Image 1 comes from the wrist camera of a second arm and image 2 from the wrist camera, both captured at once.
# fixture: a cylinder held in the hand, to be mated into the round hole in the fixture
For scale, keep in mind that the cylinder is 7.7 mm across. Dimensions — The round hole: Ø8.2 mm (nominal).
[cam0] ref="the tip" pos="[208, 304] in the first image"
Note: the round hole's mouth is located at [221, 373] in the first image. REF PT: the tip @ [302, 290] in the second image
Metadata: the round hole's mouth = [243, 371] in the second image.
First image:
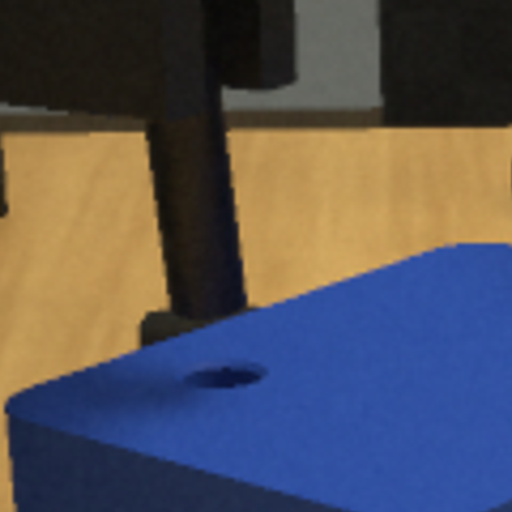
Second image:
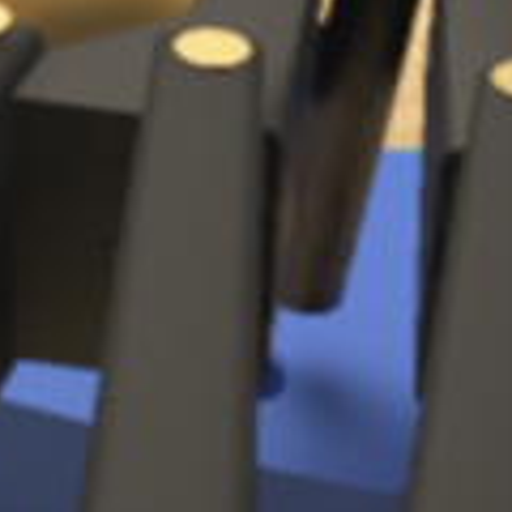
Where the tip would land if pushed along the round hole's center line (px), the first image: [213, 389]

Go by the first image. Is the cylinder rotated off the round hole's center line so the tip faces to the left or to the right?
Right

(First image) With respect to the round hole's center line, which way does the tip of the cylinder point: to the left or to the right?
Right

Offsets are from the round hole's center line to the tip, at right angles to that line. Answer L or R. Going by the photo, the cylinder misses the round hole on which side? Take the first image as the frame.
L

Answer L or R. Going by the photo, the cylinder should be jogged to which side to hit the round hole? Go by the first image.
R
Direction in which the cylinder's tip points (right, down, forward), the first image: [0.05, 0.85, 0.52]
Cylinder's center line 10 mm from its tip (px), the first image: [195, 208]
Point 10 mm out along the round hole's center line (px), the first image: [215, 278]
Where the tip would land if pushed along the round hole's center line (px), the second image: [294, 364]
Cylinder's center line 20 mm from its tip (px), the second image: [347, 110]
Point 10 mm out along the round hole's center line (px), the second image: [250, 287]

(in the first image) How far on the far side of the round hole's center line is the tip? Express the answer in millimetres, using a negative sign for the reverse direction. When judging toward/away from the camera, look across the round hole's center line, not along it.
-5.0

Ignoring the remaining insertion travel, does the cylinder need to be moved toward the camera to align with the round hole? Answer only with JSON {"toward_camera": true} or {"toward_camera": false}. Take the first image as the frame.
{"toward_camera": false}

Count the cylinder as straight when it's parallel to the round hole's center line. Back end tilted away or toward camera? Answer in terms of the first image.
toward

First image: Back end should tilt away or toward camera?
away
